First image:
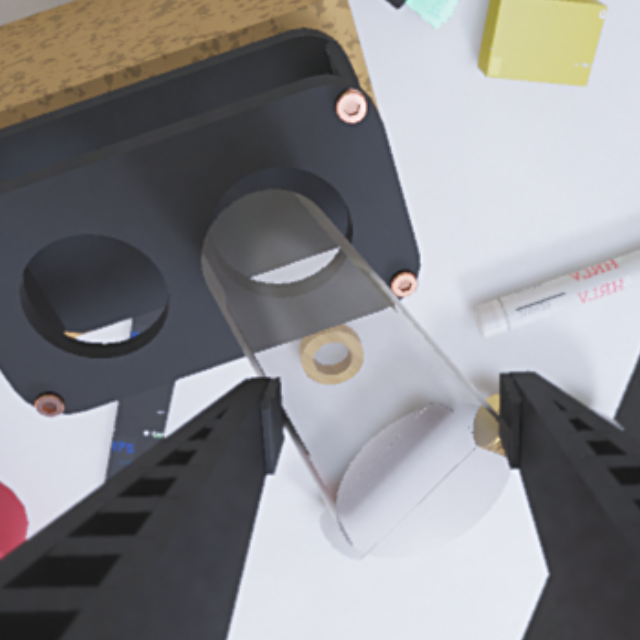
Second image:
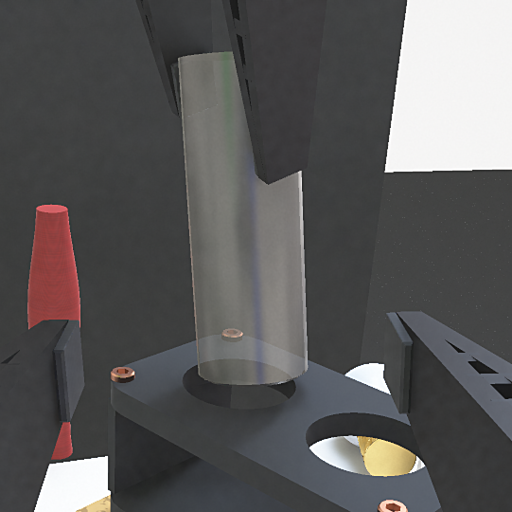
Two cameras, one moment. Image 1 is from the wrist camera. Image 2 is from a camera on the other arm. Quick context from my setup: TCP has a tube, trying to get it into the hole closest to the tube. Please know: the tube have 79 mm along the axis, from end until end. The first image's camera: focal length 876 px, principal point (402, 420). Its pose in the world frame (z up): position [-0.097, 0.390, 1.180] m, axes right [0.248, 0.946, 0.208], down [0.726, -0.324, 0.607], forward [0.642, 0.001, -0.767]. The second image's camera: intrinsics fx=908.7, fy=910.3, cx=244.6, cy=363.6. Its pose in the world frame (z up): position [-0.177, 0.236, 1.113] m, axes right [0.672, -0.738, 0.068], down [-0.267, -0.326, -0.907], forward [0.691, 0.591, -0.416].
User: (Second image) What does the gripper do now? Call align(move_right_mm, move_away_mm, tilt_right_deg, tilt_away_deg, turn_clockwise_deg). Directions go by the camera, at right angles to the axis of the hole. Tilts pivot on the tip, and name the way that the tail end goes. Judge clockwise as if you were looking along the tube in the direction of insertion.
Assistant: align(-3.5, 2.0, 7, -10, 0)
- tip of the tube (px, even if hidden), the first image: (268, 253)
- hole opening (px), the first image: (282, 235)
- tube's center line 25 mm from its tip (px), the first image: (306, 309)
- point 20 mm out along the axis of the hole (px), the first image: (293, 280)
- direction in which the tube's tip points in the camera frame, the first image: [-0.41, -0.56, 0.72]
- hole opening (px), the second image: (239, 382)
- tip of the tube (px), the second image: (253, 373)
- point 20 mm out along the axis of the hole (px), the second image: (244, 312)
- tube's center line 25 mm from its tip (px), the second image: (248, 278)
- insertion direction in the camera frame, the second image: [-0.07, 0.91, 0.42]
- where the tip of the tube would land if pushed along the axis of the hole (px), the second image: (252, 386)
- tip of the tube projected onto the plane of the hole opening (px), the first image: (266, 244)
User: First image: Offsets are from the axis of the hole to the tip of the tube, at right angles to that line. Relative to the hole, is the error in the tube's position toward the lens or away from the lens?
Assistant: Away from the lens
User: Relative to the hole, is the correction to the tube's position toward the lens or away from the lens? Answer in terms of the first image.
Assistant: Toward the lens
